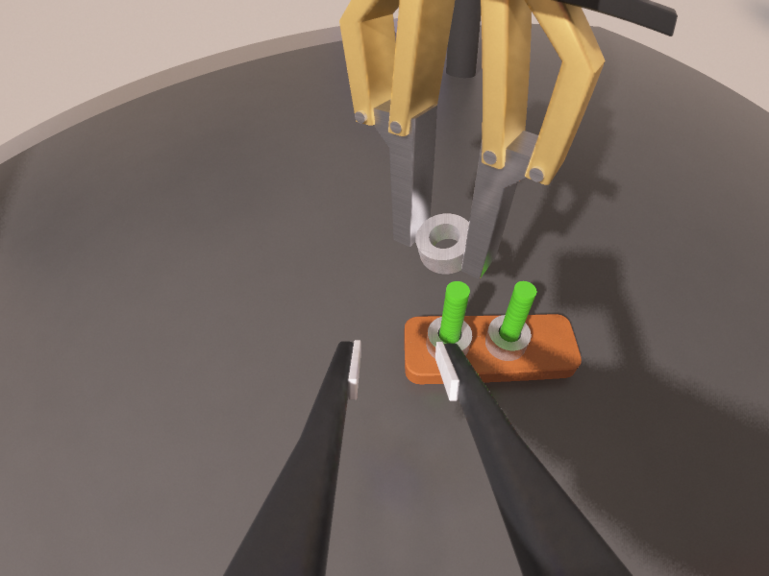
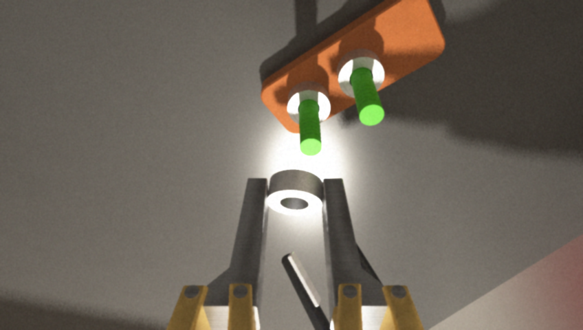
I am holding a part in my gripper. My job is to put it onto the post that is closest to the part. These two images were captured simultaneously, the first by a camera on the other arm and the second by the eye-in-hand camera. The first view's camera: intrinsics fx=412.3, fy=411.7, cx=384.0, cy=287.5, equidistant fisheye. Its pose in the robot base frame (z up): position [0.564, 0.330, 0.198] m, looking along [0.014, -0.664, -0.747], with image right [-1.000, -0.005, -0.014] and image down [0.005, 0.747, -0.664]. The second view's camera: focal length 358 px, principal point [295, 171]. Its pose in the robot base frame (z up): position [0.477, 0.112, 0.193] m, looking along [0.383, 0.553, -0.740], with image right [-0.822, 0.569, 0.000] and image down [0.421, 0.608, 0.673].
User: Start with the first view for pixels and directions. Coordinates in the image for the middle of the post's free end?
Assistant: [458, 290]
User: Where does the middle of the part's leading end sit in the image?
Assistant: [447, 250]
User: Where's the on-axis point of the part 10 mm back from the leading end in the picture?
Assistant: [444, 236]
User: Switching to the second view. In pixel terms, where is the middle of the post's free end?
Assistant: [310, 147]
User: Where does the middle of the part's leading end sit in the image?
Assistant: [296, 182]
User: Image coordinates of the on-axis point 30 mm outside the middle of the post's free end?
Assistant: [313, 191]
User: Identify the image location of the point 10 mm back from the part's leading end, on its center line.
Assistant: [294, 202]
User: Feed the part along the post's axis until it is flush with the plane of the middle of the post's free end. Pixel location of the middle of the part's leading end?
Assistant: [296, 150]
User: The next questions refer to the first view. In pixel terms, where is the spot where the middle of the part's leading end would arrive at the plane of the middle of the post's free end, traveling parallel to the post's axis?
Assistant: [442, 286]
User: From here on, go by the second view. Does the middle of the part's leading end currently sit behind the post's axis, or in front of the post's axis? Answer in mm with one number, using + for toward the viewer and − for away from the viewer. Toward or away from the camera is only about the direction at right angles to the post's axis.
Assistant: -2
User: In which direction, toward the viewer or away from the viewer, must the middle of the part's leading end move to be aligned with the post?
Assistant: Toward
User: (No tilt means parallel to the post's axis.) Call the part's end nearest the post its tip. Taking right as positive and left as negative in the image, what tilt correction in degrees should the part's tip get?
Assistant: -5°
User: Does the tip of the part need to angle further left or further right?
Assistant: Further left
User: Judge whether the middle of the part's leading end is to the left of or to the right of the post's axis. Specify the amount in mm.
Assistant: 7 mm left
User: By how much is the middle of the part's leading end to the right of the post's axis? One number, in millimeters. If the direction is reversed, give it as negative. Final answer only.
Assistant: -7
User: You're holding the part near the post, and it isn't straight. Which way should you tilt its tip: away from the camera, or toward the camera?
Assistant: away
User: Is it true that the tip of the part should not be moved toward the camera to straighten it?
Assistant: Yes
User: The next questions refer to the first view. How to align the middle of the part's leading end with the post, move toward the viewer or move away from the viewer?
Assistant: Toward
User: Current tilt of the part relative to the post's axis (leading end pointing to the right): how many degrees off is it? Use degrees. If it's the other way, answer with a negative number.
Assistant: +10
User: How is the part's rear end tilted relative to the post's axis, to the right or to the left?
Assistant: Left
